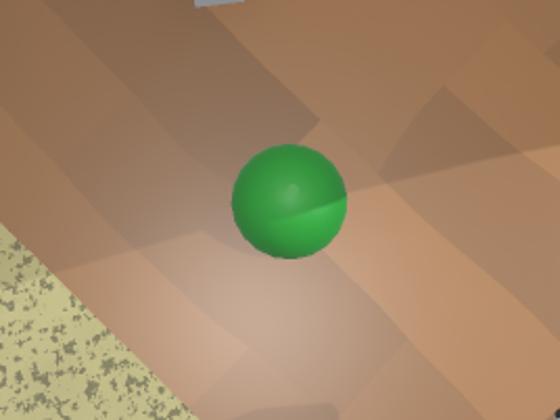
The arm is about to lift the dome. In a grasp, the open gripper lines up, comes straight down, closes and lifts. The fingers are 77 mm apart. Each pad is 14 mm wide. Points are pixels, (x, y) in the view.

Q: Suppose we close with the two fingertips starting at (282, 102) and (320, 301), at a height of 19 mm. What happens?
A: It slips out of the fingers as they lift.
